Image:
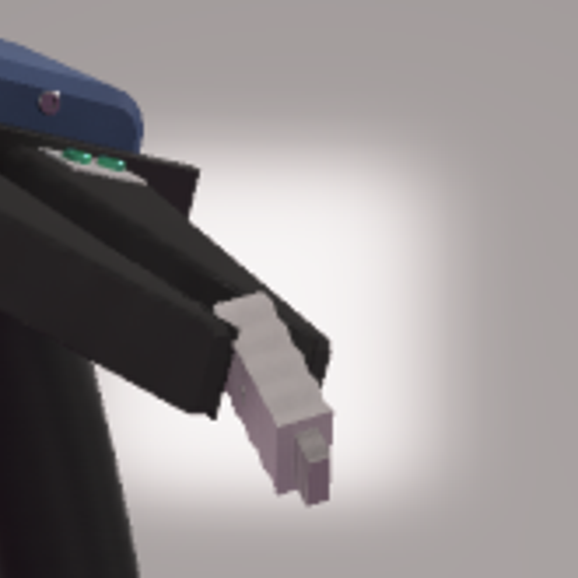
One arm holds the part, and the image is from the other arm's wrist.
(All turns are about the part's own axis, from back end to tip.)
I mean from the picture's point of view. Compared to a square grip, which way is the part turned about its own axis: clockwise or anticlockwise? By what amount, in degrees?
anticlockwise, 28°
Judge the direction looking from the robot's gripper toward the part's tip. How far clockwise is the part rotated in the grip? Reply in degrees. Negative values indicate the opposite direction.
28
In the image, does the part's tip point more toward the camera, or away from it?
toward
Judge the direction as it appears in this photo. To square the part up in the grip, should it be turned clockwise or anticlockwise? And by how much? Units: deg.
clockwise, 28°
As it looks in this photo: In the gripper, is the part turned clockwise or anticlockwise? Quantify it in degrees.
anticlockwise, 28°
